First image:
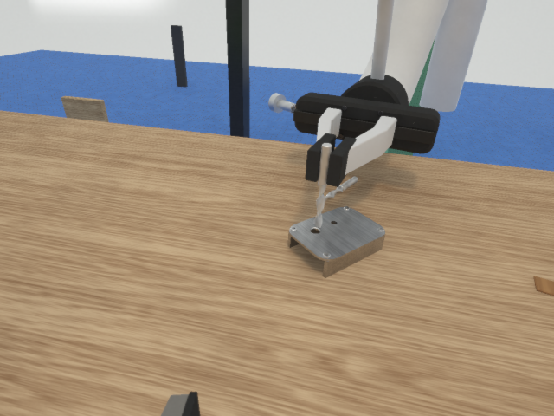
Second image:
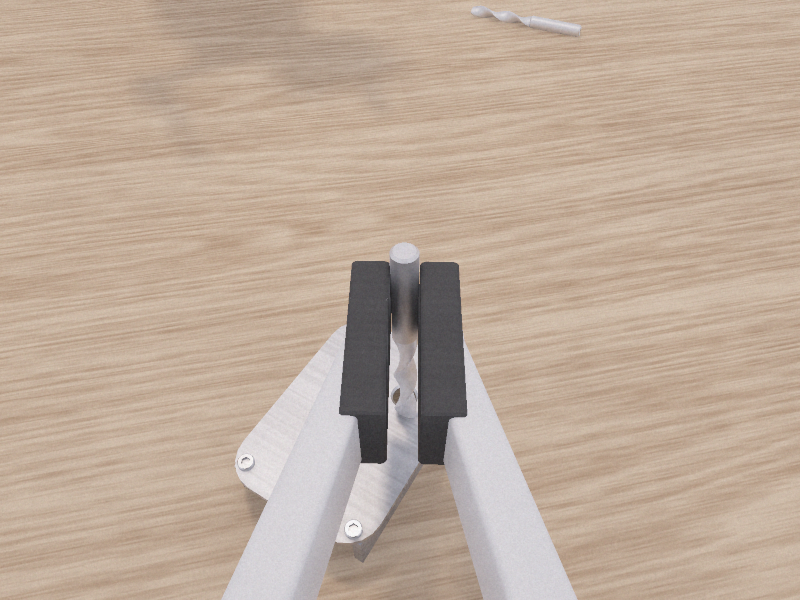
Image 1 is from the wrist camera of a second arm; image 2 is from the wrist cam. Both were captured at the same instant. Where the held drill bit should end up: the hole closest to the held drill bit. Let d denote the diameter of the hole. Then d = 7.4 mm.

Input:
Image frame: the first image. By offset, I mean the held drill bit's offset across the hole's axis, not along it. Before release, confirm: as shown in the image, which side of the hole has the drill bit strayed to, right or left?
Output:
Right
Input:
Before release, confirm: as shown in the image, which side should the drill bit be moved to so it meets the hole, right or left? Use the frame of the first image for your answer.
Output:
Left
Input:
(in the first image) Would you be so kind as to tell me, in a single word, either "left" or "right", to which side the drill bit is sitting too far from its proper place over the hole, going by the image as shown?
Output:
right
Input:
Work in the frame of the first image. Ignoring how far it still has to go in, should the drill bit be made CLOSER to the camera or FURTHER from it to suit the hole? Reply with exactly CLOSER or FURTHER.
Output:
CLOSER
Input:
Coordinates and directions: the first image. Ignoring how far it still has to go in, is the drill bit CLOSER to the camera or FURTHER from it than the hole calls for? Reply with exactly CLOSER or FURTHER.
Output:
FURTHER
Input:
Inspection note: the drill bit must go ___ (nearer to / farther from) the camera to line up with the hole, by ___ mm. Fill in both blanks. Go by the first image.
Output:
Nearer to, 6 mm
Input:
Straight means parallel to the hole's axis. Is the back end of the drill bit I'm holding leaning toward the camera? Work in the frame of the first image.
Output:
Yes.
